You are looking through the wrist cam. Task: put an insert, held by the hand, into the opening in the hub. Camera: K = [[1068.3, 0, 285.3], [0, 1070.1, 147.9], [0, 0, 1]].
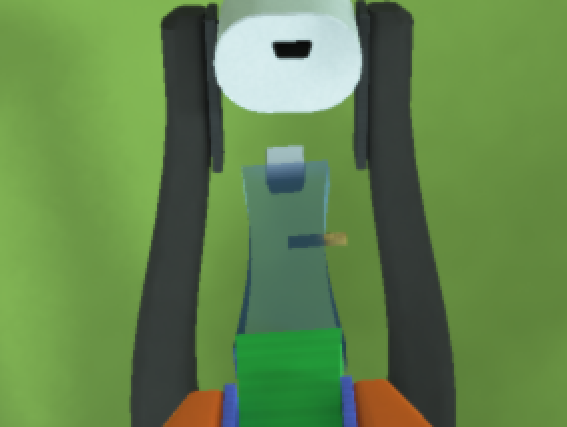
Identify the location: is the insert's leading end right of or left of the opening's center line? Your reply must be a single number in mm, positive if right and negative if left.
-1.7

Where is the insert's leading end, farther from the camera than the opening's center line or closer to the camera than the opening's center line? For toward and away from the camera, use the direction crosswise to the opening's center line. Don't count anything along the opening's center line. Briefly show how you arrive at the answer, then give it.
Tip at (285, 153), opening at (292, 50)
Gap along the axis ≈ 12.8 mm
Pushed straight in, it lands at (284, 116)
Its miss has a component of 66.0 px farther from the camera
Scale that way ≈ 5.52 px/mm
Offset = 66.0 / 5.52 = 12.0 mm
=> Farther

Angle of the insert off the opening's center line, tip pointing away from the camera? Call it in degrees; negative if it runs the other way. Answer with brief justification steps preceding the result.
Tip at (285, 153)
50 mm back along its center line: (290, 362)
If it were straight, that would be at (290, 362)
The difference has a component of 0.0 px farther from the camera
At about 6.78 px/mm, that's 0.0 / 6.78 = 0.0 mm
Its tail end leans asin(0.0 / 50) = 0° that way
=> 0

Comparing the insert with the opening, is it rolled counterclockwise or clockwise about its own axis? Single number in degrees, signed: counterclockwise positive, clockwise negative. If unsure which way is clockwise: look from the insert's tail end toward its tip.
3

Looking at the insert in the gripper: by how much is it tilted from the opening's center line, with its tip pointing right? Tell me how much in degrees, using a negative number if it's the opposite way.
0
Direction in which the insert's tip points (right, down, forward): [-0.01, -0.48, 0.88]
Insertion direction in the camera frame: [-0.01, -0.48, 0.88]
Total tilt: 0°
